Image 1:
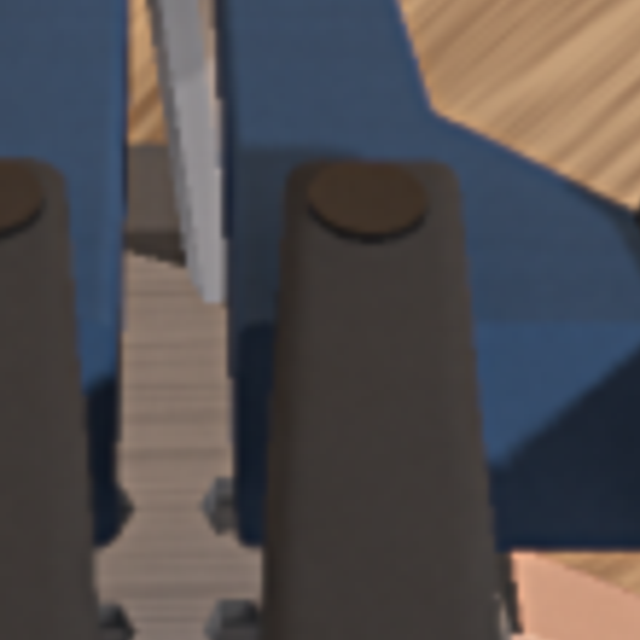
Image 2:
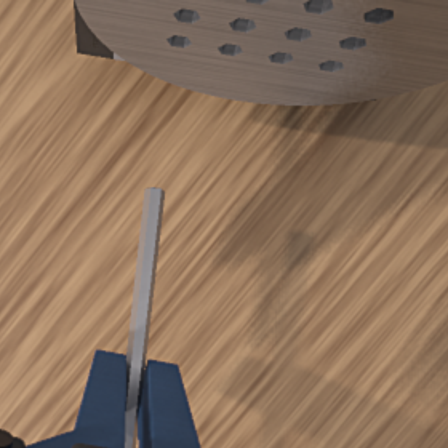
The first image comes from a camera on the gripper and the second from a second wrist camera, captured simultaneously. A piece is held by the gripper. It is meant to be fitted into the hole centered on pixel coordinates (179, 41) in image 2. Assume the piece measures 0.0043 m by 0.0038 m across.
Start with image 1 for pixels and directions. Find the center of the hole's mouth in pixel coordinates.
(231, 505)
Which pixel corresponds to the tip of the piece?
(219, 278)
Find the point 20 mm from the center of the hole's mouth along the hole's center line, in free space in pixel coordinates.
(222, 391)
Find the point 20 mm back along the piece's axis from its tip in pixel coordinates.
(199, 126)
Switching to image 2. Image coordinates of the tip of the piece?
(155, 189)
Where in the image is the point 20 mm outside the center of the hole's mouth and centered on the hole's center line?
(164, 147)
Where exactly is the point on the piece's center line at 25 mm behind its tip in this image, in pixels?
(141, 309)
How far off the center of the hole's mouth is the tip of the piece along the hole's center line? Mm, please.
27.2 mm
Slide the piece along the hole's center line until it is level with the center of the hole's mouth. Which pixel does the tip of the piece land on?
(174, 53)
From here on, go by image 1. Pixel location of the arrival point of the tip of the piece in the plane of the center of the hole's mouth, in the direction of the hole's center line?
(231, 443)
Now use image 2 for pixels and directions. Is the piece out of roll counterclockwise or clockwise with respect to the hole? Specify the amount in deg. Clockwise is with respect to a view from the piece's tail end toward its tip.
1° clockwise
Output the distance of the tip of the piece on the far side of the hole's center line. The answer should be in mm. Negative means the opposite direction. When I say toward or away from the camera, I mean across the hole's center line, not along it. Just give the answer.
+5.0
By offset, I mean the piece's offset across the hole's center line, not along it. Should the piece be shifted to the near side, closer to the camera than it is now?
Yes
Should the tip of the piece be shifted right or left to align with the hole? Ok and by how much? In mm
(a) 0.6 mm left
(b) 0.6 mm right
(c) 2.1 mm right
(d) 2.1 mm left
b
